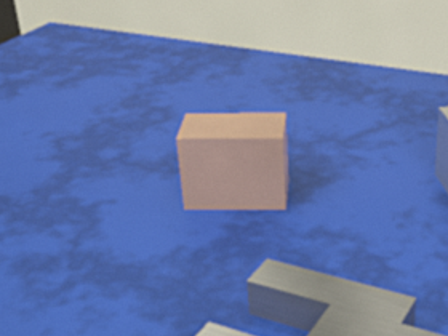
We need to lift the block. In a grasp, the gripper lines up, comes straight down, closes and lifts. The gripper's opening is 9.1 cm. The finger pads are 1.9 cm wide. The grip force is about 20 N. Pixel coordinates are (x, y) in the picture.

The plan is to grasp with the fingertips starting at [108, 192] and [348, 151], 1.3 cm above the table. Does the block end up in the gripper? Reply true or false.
true
